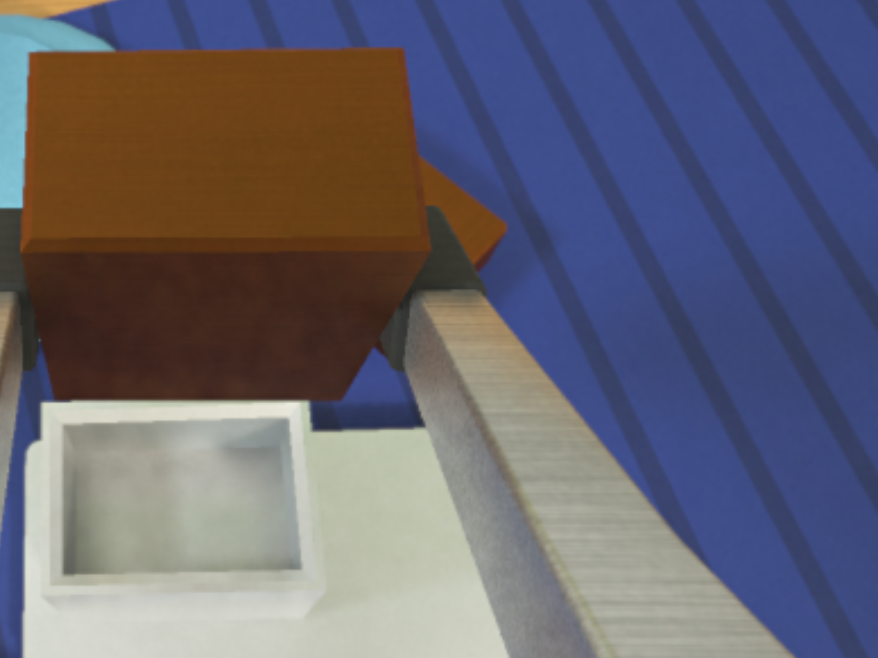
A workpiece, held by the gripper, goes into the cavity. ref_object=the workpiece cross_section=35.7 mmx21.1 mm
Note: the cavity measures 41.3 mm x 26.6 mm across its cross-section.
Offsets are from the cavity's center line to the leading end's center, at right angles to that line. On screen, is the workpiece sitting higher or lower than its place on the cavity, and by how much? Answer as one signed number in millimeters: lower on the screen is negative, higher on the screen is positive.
+9.7 mm

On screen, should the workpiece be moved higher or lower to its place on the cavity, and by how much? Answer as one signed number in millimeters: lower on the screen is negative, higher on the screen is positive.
-9.7 mm

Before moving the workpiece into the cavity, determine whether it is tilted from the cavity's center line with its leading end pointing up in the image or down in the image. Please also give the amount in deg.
down, 1 deg
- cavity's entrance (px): (177, 492)
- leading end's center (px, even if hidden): (194, 323)
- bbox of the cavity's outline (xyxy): [60, 413, 303, 573]
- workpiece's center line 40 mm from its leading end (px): (214, 184)
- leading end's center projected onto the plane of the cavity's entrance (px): (196, 437)
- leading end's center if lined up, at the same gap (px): (167, 397)
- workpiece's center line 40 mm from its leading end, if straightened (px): (191, 188)
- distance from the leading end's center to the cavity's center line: 10.4 mm
